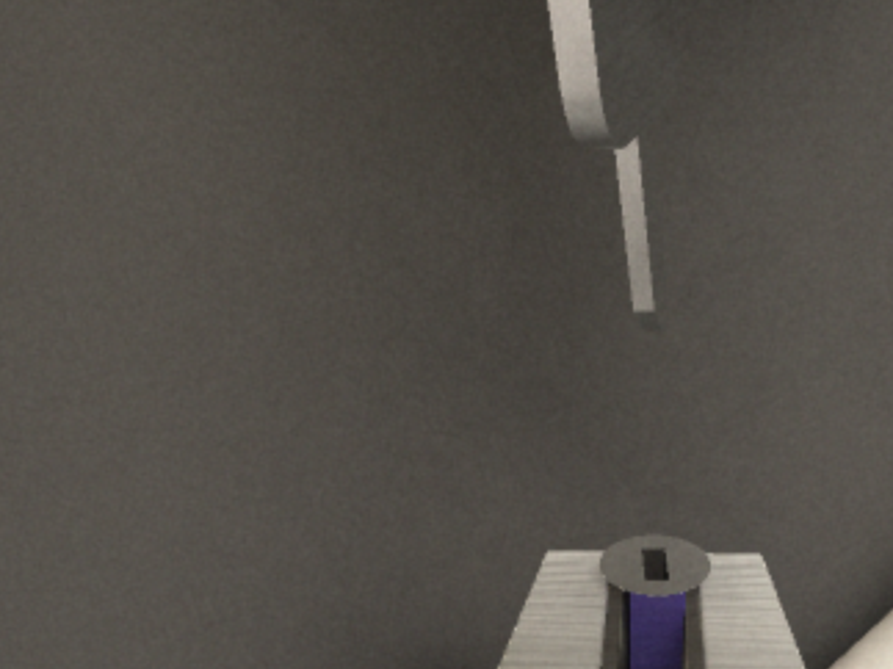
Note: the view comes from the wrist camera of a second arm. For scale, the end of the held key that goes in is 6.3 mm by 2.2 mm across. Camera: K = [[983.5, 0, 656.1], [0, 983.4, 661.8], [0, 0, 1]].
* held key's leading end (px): (654, 326)
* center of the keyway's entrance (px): (655, 564)
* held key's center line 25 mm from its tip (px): (627, 50)
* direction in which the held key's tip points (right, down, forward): [0.09, 0.73, 0.67]
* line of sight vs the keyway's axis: 58°
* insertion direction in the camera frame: [-0.02, 0.79, 0.61]
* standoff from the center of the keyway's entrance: 22.6 mm
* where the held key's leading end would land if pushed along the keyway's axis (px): (650, 517)
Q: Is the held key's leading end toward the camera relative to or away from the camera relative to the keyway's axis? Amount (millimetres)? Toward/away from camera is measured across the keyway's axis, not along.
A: away, 10.4 mm
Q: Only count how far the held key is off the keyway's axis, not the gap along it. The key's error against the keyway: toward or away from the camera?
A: Away
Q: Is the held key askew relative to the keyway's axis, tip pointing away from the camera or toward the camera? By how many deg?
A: away, 5°
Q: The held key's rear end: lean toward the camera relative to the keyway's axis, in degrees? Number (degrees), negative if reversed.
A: 5
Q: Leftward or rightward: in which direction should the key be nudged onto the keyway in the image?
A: Rightward
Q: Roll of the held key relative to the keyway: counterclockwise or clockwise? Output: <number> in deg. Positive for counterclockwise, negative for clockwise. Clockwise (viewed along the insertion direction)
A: -19
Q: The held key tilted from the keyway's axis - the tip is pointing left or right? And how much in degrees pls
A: right, 7°
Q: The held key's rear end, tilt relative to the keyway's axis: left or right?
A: left
